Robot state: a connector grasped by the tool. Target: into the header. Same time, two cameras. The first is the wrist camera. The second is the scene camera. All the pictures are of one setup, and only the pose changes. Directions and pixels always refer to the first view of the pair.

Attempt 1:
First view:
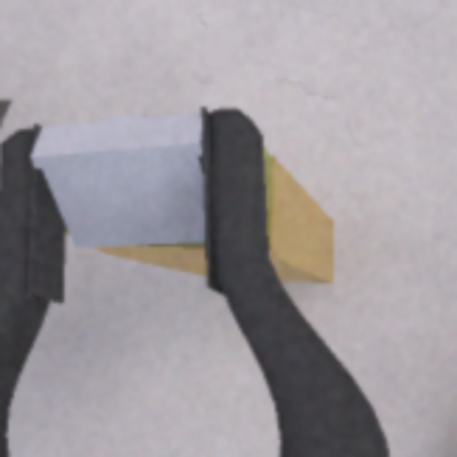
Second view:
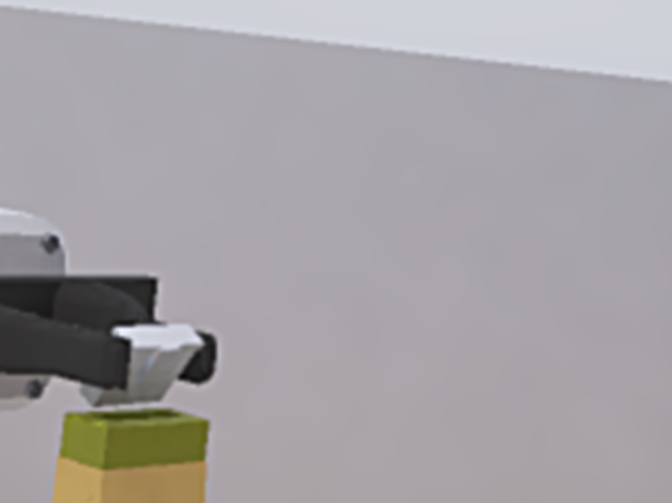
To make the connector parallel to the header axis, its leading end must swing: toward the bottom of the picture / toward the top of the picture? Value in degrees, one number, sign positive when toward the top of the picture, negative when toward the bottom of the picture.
33

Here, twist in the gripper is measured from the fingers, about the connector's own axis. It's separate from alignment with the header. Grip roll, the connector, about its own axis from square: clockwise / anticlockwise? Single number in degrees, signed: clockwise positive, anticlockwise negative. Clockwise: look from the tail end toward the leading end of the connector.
0

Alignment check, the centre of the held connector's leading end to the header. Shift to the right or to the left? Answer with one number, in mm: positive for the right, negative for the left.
0.8

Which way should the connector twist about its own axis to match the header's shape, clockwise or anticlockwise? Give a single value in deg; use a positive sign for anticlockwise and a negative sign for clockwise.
-5

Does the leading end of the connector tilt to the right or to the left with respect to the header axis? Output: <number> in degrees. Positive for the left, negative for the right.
1
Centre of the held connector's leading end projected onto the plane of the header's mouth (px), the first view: (156, 234)
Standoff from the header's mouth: 2.8 mm

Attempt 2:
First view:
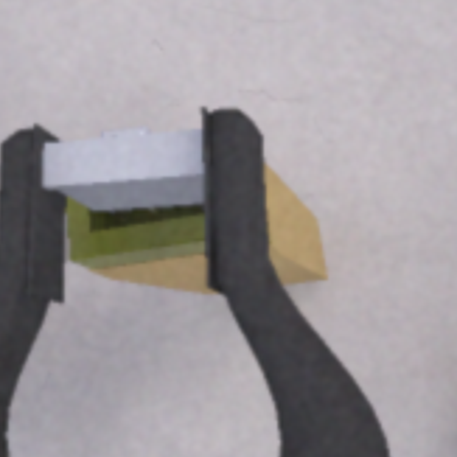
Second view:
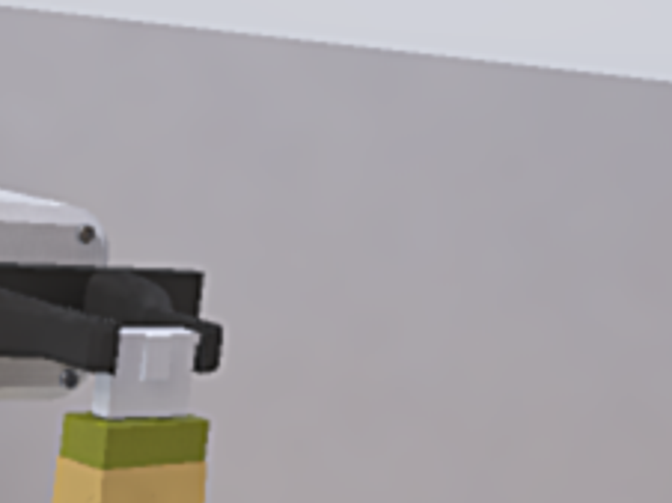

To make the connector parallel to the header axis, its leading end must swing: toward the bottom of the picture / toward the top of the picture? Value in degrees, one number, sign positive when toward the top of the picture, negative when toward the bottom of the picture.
0

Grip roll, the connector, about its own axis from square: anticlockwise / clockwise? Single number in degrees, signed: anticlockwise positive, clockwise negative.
0

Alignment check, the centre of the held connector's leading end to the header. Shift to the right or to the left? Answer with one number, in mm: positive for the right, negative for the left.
-1.0

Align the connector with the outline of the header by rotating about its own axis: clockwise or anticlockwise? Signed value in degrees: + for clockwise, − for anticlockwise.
-5

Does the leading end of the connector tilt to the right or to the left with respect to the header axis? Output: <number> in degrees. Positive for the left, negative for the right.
0
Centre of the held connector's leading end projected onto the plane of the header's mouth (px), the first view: (162, 189)
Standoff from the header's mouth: 0.5 mm

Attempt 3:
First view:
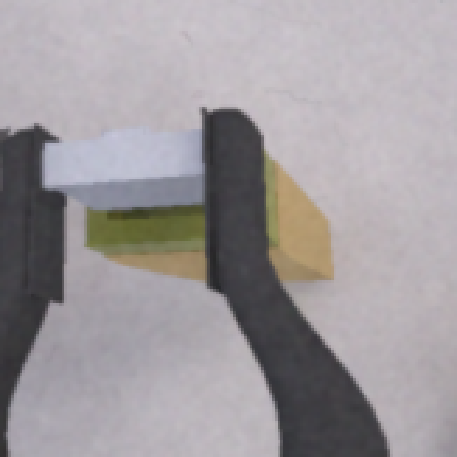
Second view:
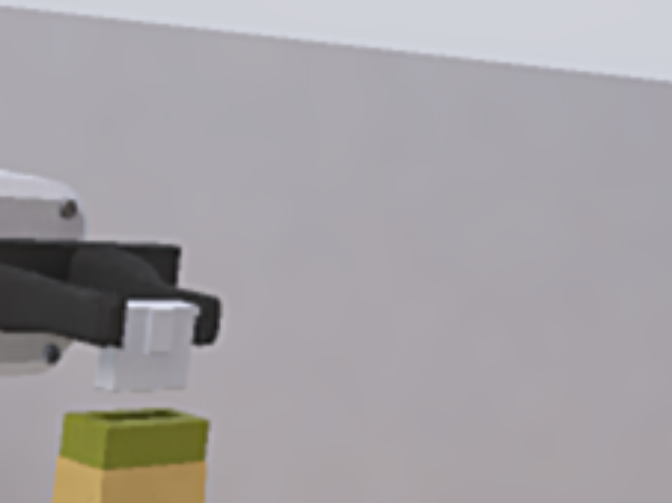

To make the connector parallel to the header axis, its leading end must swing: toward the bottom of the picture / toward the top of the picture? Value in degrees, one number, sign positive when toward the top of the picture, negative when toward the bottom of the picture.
0

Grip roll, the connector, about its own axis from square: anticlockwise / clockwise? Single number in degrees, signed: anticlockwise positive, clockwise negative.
0

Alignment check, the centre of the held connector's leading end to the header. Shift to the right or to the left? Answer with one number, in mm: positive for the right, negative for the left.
0.0

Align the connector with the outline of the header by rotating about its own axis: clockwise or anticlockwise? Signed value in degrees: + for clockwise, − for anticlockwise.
0

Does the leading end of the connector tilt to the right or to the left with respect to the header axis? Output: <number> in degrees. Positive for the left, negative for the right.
0
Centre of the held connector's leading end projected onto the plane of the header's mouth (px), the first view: (172, 196)
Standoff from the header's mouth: 5.9 mm

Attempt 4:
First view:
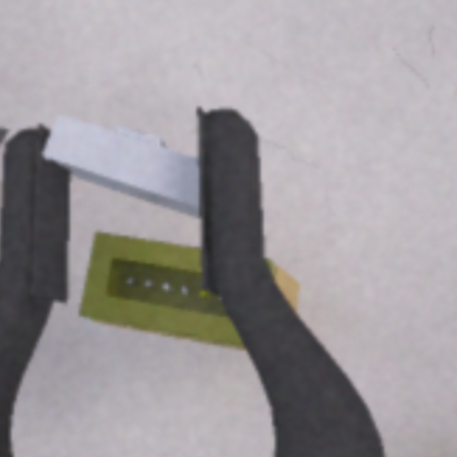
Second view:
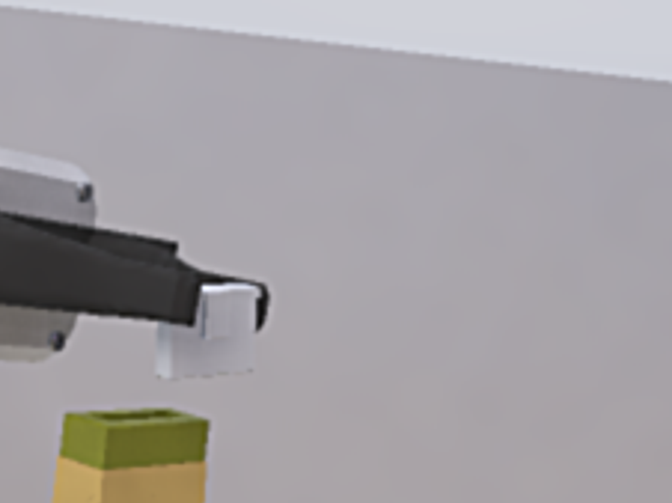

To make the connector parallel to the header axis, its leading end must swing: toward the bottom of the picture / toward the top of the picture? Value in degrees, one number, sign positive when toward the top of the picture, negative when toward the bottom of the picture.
-3

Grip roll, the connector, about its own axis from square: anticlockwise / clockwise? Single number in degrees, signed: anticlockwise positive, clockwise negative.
-21

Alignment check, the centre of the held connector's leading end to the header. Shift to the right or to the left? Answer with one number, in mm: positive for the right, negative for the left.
1.9

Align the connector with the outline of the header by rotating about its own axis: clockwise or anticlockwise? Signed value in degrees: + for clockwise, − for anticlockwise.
-9

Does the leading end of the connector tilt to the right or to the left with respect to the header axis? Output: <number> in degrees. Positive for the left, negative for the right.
4
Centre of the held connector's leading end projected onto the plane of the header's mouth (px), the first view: (161, 197)
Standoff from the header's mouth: 11.7 mm

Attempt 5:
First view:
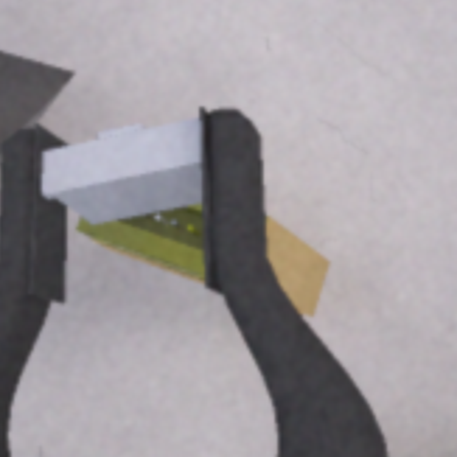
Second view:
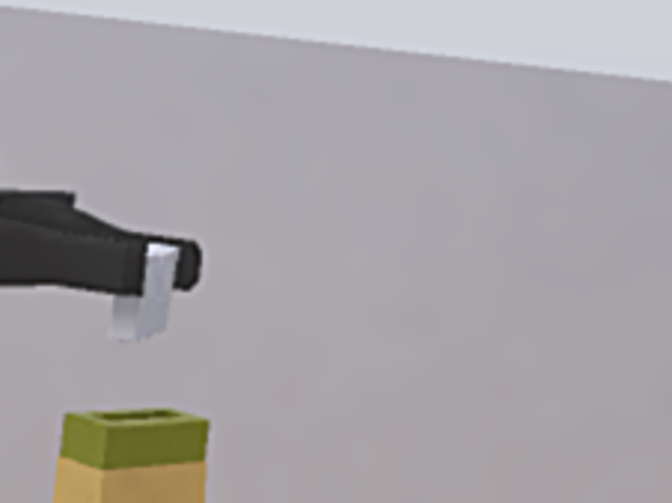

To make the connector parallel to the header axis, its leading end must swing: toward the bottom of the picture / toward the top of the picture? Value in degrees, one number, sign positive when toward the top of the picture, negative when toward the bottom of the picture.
2

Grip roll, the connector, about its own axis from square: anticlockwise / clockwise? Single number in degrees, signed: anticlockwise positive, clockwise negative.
8

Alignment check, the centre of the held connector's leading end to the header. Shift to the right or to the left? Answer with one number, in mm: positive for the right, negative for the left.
-4.2

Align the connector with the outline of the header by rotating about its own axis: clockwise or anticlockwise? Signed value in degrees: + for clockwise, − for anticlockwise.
29

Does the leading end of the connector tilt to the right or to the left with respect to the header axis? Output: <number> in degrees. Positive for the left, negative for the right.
1
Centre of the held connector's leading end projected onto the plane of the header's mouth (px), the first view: (187, 218)
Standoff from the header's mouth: 17.9 mm

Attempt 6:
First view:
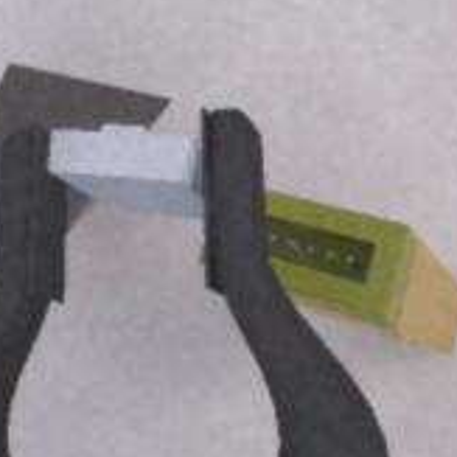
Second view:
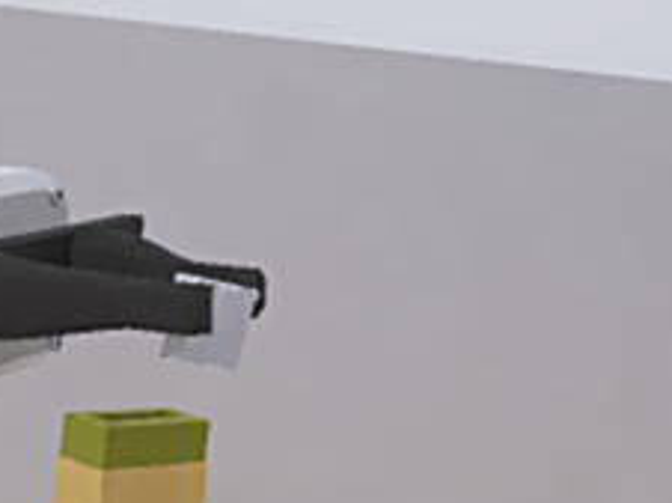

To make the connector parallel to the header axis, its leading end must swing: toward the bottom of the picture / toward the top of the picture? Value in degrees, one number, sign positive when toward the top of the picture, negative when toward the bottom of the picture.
5

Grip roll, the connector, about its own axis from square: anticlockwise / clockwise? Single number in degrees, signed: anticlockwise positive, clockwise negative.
-13

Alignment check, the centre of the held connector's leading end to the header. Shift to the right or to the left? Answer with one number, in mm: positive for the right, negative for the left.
15.0

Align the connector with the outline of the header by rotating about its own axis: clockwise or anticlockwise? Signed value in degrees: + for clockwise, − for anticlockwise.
7

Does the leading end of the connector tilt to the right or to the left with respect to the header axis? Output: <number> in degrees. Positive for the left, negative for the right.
-7
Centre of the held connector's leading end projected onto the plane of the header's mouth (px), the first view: (202, 217)
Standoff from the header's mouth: 11.1 mm
